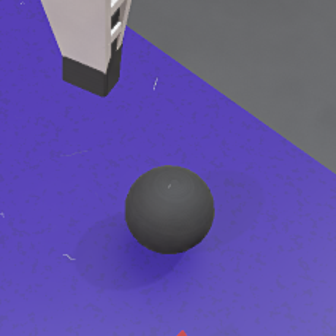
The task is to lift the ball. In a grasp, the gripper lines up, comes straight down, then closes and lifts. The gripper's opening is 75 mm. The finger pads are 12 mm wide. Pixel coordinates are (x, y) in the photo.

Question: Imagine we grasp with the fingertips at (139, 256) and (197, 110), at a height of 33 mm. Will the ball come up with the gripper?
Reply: No.
